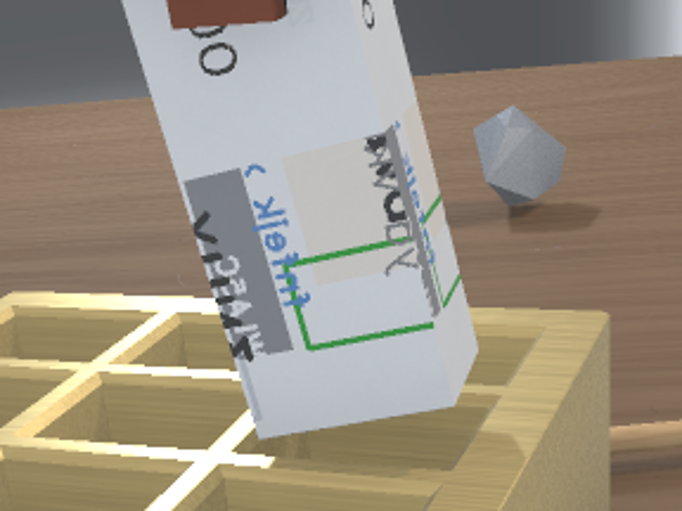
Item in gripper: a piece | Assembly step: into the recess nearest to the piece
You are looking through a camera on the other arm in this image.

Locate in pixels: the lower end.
(371, 394)

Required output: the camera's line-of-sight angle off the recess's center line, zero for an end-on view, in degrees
67°

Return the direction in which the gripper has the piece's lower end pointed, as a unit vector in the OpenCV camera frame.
[0.27, 0.90, 0.34]

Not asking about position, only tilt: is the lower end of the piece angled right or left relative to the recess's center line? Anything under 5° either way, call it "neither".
right

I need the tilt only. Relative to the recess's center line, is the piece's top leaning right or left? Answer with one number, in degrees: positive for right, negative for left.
-10

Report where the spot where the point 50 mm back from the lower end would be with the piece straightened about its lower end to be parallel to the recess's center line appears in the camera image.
(349, 125)

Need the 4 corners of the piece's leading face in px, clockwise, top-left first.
(299, 383), (478, 350), (454, 406), (258, 439)

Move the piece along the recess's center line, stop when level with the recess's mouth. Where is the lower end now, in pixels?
(374, 427)

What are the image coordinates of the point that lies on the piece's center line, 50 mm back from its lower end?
(298, 131)

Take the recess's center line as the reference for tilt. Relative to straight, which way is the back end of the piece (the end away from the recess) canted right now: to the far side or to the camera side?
Far side

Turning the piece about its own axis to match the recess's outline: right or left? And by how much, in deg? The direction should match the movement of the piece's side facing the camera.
left, 7°

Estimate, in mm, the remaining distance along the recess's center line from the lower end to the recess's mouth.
6.7 mm

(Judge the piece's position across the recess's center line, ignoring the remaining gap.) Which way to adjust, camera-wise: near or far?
Far.

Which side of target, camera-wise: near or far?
Near.

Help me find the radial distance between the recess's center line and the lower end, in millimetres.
2.3 mm
